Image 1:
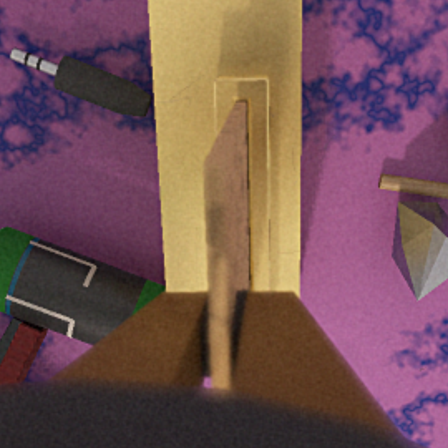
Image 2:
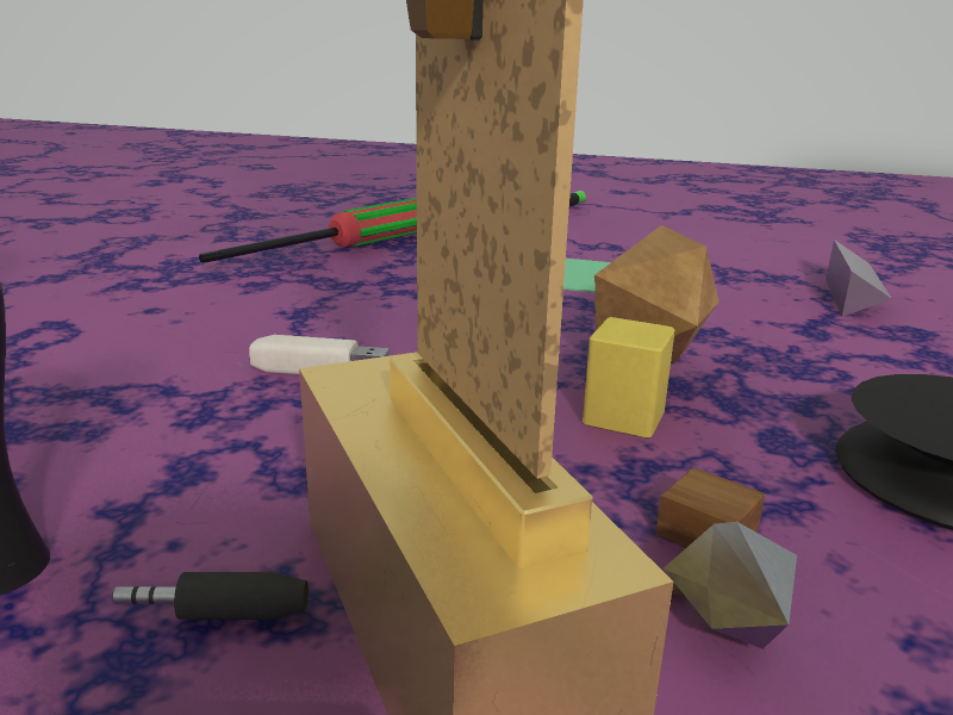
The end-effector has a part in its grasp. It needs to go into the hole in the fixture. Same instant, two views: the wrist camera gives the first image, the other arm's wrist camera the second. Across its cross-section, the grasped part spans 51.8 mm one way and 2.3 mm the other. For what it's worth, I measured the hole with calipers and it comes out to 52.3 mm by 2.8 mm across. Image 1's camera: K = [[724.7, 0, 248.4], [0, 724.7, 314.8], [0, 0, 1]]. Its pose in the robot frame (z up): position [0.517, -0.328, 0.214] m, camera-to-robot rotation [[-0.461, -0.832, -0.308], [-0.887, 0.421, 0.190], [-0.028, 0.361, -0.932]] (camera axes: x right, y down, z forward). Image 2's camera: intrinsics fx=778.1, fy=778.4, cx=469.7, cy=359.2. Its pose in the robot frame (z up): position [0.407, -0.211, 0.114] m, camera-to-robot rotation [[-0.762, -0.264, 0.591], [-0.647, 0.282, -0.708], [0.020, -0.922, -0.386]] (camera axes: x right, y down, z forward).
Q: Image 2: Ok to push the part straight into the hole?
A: Yes. It's lined up and straight, so guide it straight in.
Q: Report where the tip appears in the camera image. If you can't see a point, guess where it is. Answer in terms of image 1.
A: (243, 220)
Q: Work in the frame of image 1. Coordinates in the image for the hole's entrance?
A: (243, 219)
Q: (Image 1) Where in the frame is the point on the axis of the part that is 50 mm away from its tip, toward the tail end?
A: (232, 294)
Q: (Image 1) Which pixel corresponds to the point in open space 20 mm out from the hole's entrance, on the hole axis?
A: (240, 242)
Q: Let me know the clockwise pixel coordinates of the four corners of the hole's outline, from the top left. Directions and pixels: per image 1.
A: (235, 100), (247, 100), (251, 325), (240, 325)
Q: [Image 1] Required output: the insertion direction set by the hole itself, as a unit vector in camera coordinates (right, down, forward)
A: [0.03, -0.36, 0.93]
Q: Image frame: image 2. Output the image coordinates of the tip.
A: (473, 405)
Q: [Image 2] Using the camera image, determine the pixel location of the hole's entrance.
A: (473, 413)
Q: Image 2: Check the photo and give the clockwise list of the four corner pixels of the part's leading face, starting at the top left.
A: (417, 353), (428, 352), (550, 476), (536, 479)
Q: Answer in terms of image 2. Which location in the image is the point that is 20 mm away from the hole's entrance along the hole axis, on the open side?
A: (476, 305)
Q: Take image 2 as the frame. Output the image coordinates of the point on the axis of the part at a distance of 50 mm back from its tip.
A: (480, 105)
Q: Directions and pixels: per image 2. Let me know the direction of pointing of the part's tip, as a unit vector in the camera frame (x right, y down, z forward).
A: [-0.02, 0.92, 0.39]
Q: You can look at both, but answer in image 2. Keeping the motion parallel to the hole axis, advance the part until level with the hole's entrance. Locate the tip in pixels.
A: (473, 414)
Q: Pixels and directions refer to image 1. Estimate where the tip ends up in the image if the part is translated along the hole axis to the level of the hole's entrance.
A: (243, 219)
